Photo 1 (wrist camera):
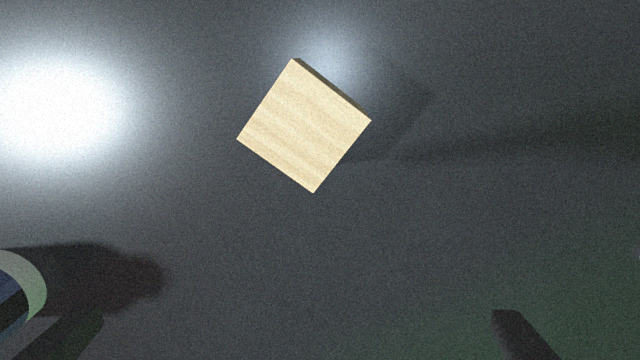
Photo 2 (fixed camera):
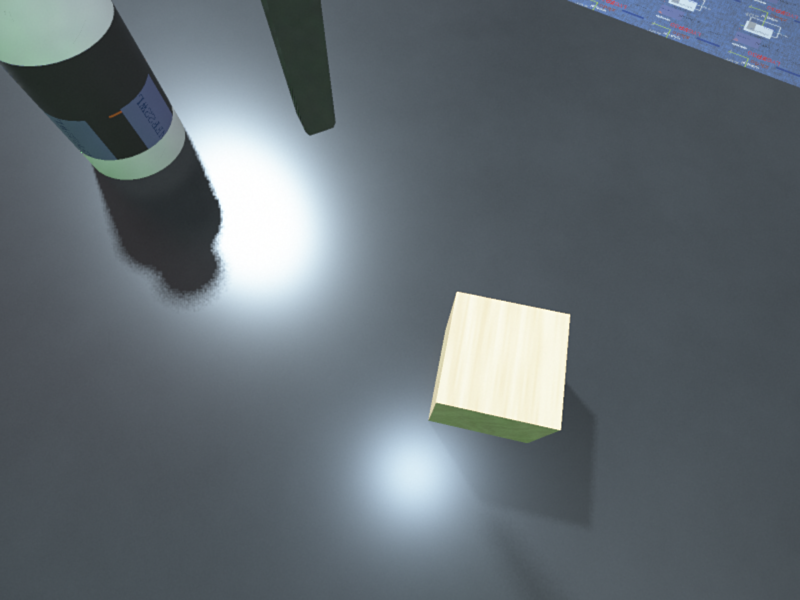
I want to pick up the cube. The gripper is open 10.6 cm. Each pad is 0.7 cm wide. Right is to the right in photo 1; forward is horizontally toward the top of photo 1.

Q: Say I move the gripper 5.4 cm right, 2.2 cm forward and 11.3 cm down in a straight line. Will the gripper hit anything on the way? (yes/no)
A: yes
